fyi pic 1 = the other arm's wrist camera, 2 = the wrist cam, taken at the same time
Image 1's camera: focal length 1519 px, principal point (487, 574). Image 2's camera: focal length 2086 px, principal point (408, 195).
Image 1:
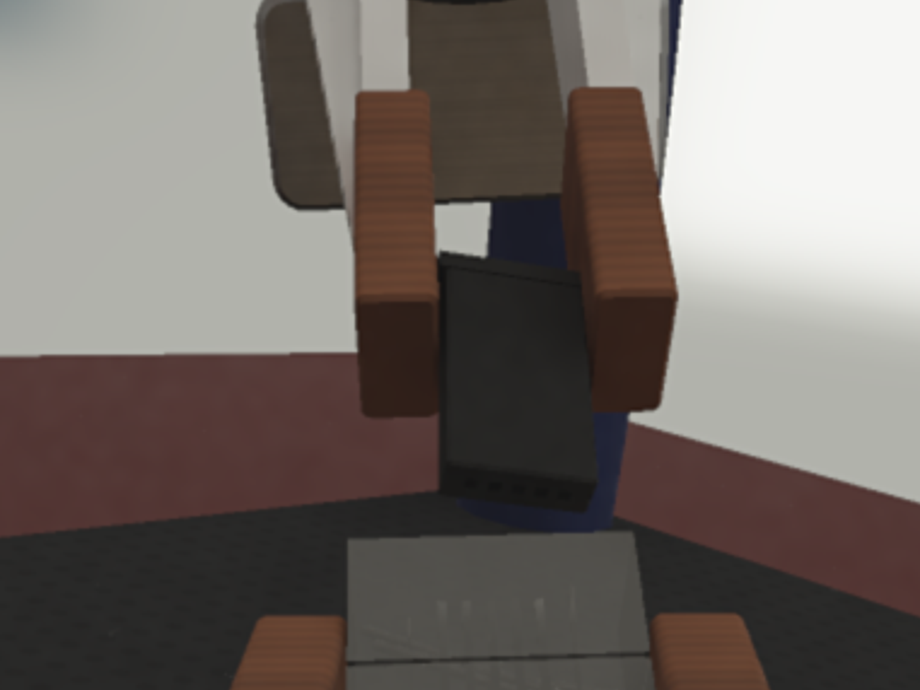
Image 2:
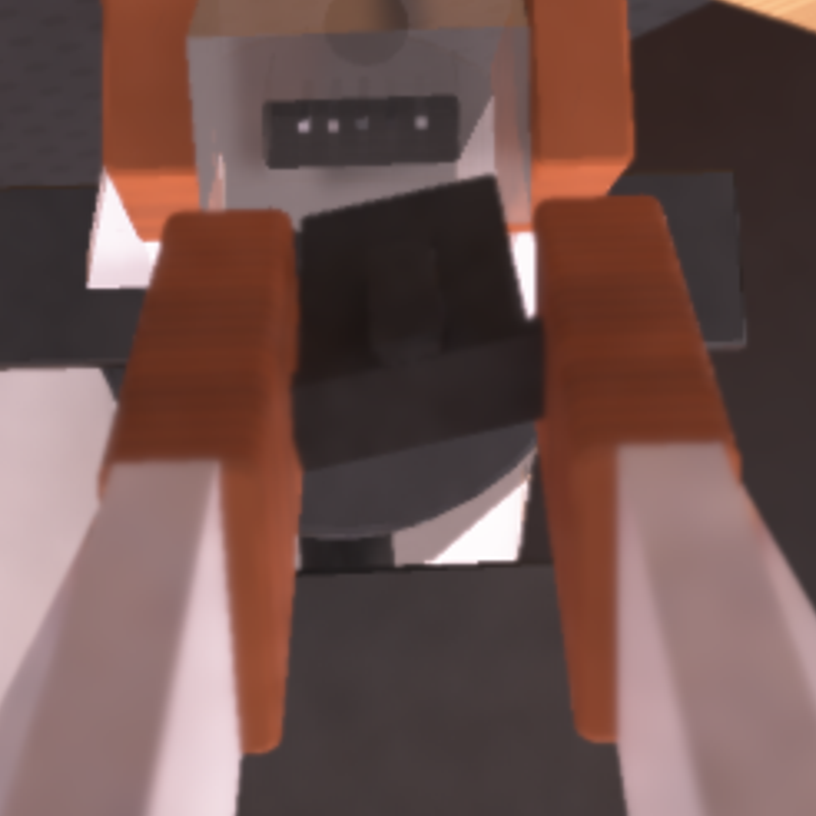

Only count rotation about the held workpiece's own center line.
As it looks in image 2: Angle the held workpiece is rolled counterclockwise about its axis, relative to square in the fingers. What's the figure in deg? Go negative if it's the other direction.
+10.8
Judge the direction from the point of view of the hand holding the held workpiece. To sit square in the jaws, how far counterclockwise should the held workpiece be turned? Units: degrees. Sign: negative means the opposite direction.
-10.8
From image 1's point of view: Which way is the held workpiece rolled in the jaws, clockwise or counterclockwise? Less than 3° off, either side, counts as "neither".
Clockwise
